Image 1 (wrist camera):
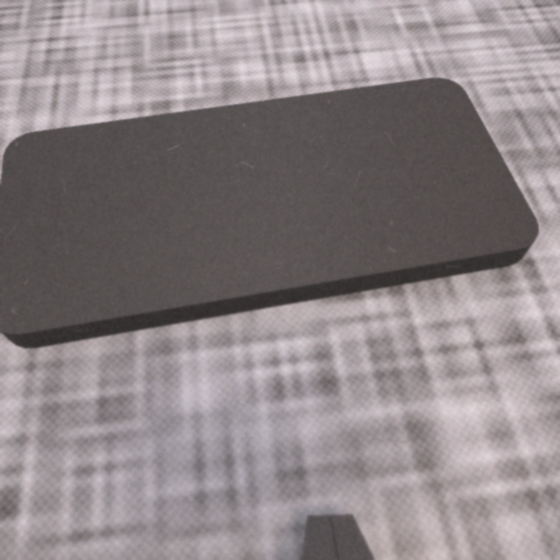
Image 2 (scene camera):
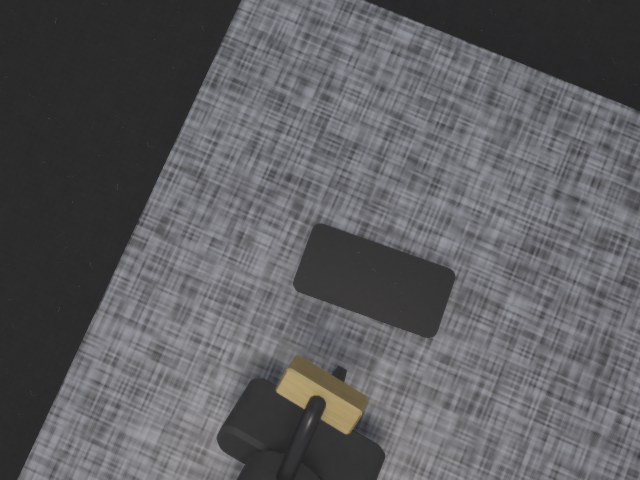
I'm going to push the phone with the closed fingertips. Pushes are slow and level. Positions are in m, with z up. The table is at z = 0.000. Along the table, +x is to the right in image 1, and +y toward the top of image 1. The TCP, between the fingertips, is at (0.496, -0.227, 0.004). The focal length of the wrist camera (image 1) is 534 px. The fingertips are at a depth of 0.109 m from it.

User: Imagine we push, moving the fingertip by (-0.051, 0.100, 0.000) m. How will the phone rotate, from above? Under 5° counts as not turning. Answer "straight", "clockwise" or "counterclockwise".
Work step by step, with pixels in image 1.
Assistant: The push goes from (329, 529) to (142, 163).
In image 1, it goes mostly up.
The center of mass is at (259, 195).
The push's line passes left of the center of mass.
Pushing up, left of the center of mass, turns it clockwise.
Answer: clockwise
